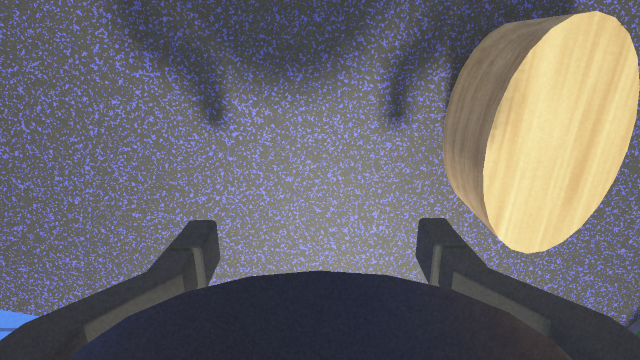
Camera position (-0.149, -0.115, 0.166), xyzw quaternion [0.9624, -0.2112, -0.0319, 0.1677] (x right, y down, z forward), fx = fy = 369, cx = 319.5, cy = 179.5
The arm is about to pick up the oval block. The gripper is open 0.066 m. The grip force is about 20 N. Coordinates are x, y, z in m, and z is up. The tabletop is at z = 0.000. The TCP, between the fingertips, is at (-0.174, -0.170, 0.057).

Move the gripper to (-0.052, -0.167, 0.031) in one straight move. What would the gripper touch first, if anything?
The oval block

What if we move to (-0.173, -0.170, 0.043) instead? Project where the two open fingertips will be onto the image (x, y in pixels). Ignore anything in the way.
(229, 221) and (409, 220)

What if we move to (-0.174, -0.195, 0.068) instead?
(249, 318) and (450, 316)

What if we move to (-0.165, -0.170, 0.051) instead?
(247, 221) and (437, 219)

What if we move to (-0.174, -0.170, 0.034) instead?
(233, 211) and (401, 210)

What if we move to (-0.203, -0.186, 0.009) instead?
(207, 241) and (344, 240)

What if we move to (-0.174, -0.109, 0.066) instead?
(91, 68) and (347, 67)

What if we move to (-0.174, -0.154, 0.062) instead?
(189, 205) and (403, 203)
